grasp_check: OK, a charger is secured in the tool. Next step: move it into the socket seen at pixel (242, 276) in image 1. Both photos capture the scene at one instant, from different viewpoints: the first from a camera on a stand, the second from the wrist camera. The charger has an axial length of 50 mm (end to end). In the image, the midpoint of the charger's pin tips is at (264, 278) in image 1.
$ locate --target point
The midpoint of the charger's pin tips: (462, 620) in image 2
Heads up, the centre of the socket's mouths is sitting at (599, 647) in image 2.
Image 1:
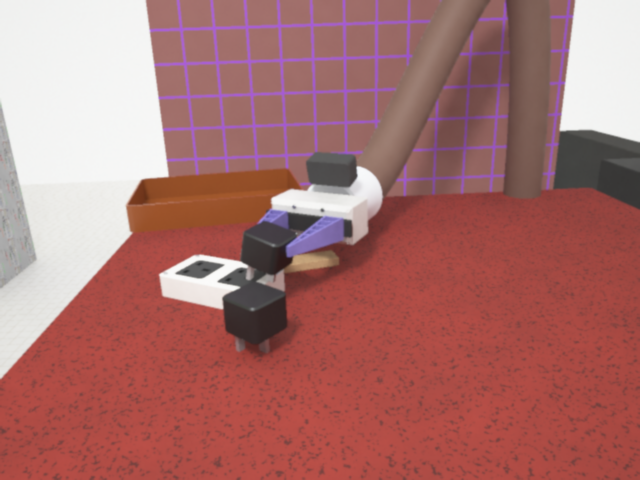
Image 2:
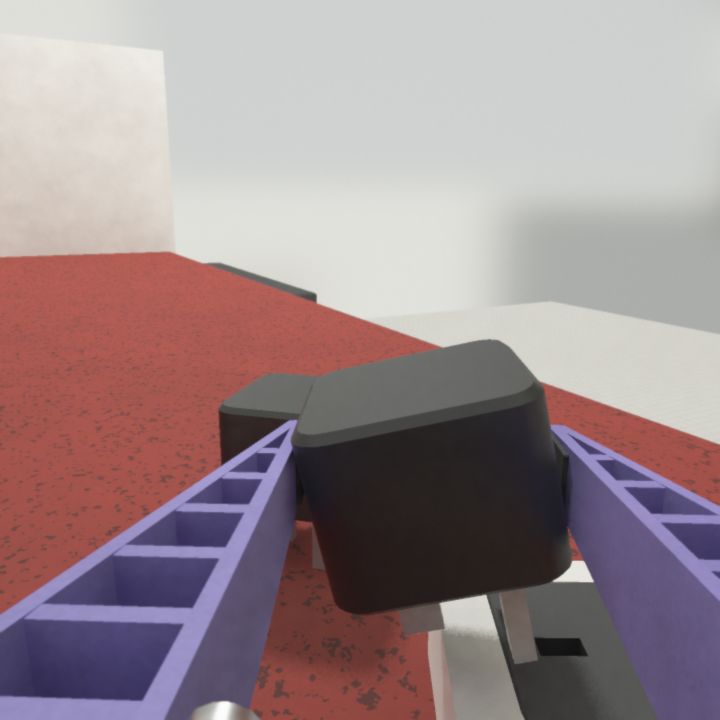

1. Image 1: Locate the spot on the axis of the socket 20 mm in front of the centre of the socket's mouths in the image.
(241, 258)

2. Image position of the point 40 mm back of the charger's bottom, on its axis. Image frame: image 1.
(269, 241)

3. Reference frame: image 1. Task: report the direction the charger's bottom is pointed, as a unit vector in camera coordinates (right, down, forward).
[-0.17, 0.89, 0.43]

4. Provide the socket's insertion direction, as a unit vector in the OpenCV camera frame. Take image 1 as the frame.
[0.03, 0.94, 0.33]

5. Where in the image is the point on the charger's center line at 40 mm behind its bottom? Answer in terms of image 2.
(420, 431)

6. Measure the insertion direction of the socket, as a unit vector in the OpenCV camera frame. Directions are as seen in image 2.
[-0.01, 0.97, 0.25]

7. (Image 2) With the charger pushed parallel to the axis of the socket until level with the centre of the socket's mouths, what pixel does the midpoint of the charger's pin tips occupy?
(461, 638)

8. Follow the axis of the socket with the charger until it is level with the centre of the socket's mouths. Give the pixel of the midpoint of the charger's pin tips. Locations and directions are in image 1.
(264, 281)

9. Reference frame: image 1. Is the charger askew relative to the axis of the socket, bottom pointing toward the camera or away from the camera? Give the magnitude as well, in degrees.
away, 8 deg

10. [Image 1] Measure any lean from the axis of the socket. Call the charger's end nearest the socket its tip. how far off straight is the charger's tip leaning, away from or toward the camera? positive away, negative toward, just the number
+8°

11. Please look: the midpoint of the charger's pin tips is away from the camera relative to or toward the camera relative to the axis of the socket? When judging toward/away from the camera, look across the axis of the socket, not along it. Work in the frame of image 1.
toward

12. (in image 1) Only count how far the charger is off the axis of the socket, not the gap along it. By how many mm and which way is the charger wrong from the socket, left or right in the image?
20 mm right

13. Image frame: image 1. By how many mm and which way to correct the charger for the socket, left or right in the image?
20 mm left

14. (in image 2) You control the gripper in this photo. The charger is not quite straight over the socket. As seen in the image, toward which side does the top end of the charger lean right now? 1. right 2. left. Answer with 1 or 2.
2

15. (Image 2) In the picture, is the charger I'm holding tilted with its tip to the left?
No
